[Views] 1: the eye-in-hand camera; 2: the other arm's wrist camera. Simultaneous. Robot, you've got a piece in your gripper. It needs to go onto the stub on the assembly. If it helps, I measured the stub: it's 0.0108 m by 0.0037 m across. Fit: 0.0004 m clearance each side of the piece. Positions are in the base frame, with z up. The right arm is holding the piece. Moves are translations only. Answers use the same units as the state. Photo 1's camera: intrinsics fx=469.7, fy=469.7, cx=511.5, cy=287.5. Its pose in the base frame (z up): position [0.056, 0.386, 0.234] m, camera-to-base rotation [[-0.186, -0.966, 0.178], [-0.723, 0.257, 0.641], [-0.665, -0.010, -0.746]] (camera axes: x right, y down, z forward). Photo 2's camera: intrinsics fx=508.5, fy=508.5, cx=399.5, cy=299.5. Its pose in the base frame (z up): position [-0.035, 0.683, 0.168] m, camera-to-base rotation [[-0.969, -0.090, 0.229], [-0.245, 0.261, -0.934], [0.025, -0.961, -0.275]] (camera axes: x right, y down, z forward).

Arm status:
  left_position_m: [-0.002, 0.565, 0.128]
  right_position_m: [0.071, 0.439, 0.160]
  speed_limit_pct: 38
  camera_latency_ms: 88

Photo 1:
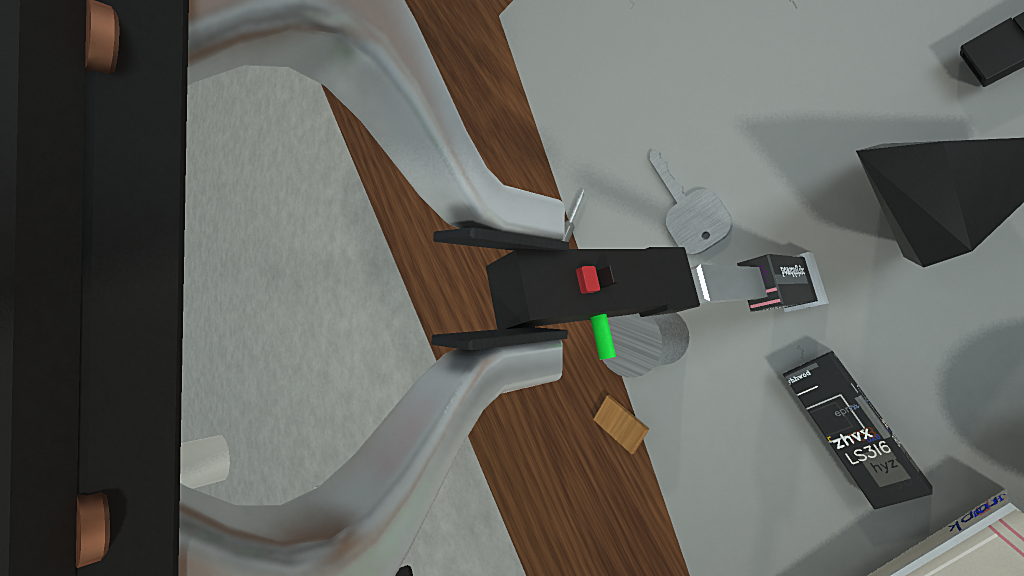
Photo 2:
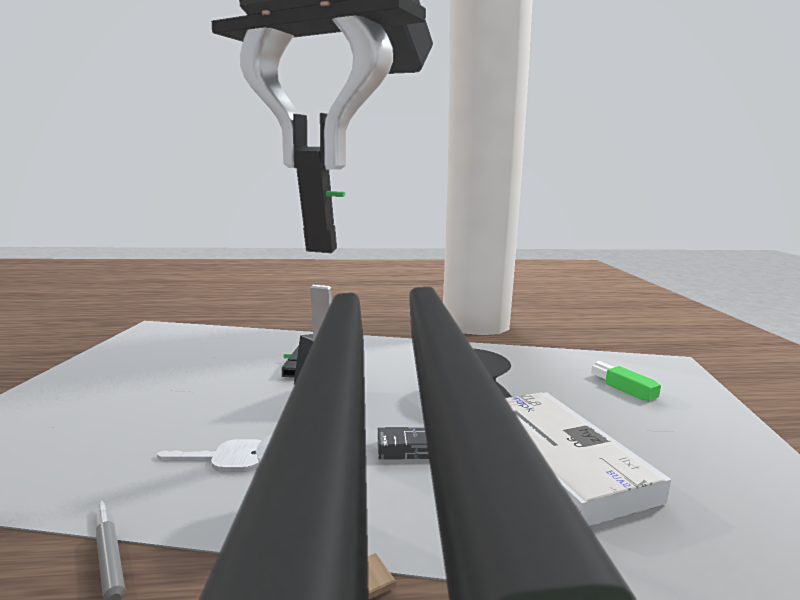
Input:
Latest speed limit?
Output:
38%
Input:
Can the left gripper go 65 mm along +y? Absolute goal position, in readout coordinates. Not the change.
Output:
[-0.002, 0.630, 0.128]
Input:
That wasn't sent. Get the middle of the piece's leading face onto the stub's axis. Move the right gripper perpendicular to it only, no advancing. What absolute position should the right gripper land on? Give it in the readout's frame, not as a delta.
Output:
[0.071, 0.443, 0.160]
